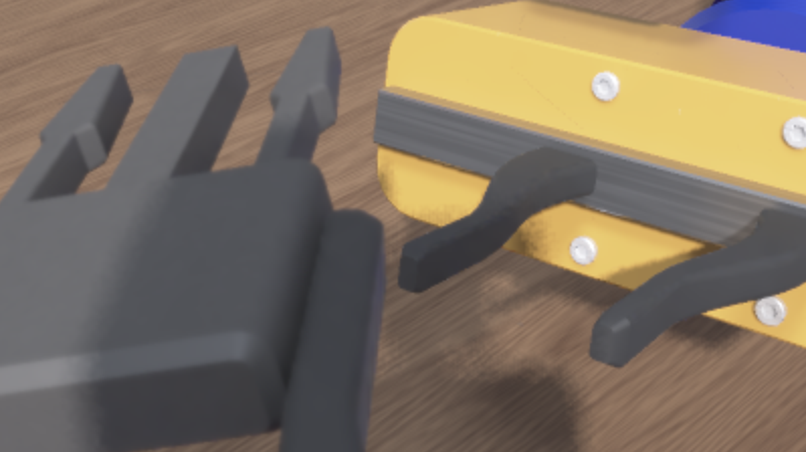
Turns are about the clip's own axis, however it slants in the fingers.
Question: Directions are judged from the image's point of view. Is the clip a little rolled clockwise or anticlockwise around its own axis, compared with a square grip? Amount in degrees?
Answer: 12° anticlockwise

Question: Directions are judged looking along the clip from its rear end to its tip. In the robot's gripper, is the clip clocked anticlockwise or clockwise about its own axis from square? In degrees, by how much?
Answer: 12° anticlockwise

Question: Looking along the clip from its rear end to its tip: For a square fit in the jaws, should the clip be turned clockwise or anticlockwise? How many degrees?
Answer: 12° clockwise

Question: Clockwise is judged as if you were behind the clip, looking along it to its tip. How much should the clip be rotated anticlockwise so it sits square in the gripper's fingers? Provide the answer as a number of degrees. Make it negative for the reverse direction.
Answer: -12
